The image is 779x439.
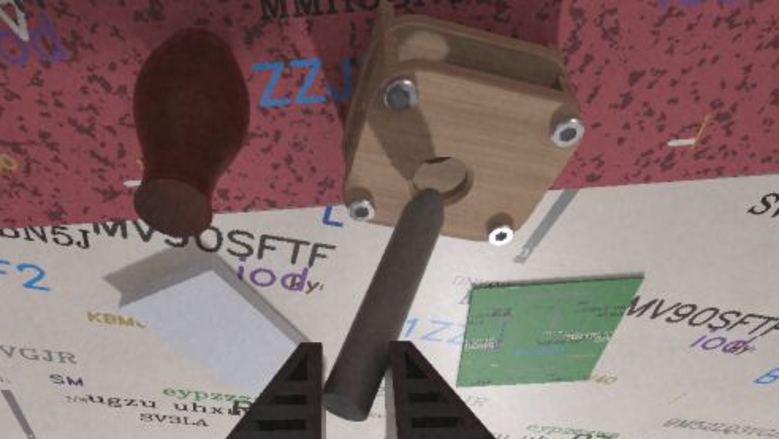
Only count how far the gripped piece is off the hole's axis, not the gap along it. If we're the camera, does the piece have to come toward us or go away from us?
toward us
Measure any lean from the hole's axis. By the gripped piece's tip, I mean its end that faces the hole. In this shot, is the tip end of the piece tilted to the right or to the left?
It's tilted to the right.
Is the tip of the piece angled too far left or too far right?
Too far right
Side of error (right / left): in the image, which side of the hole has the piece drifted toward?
Left
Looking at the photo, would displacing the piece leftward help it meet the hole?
No
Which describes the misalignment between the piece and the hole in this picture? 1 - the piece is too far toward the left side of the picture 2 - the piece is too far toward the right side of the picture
1
